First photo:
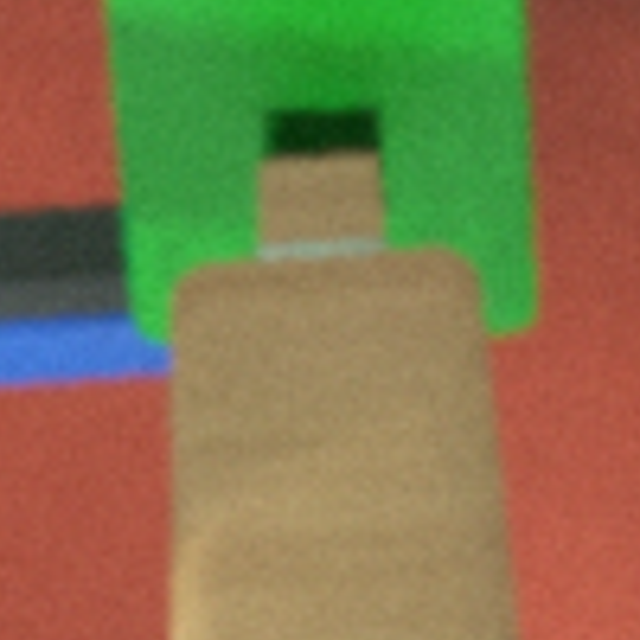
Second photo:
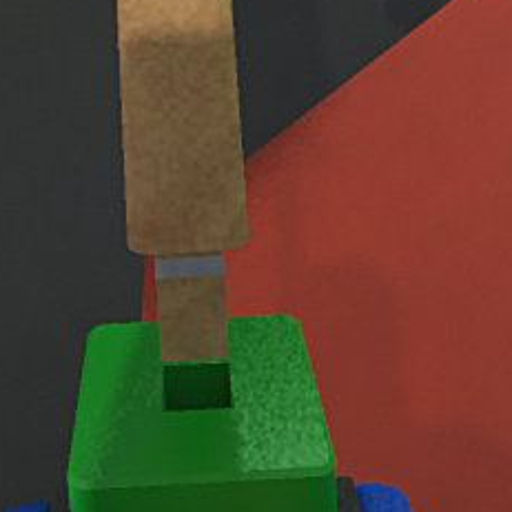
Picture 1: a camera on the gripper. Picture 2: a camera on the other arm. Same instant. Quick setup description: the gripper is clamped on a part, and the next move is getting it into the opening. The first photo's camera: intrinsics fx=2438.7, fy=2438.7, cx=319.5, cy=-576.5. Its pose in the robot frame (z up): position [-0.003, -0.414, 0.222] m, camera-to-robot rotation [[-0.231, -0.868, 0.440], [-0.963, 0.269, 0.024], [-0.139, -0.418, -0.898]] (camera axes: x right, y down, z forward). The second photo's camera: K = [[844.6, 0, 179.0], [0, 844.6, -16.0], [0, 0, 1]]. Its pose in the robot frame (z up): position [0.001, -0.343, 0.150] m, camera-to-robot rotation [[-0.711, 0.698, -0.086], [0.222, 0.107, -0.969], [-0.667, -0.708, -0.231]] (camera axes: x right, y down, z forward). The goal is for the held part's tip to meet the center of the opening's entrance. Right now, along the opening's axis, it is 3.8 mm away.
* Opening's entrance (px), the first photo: (323, 162)
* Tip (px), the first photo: (320, 209)
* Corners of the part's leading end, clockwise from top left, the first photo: (258, 160), (376, 152), (382, 257), (265, 265)
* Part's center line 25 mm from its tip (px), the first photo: (345, 627)
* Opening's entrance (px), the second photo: (197, 386)
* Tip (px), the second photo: (194, 342)
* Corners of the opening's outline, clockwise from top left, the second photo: (163, 366), (228, 362), (234, 407), (162, 411)
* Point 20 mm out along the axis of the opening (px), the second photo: (184, 142)
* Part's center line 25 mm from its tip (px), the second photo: (175, 20)
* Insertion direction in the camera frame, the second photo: [0.05, 0.98, 0.20]
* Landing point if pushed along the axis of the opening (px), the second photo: (196, 386)
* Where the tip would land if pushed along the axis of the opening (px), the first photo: (323, 161)
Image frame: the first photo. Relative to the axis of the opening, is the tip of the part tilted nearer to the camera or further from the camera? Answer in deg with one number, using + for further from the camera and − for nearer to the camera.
1
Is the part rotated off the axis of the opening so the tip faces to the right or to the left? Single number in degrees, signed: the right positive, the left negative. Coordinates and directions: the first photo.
-4
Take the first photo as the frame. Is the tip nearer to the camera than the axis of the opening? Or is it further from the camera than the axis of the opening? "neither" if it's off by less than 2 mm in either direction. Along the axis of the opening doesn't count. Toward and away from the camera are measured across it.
neither
